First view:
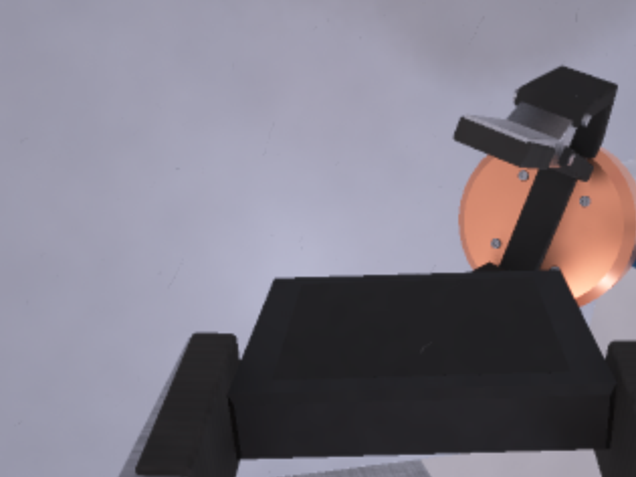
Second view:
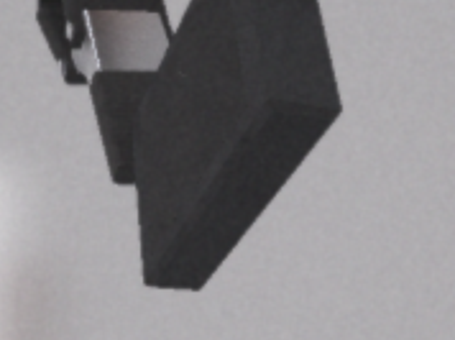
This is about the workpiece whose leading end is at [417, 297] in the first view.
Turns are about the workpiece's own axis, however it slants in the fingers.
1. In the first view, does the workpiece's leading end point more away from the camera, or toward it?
away

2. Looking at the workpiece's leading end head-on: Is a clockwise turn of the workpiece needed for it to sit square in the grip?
no

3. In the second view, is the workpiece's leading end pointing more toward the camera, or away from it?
toward
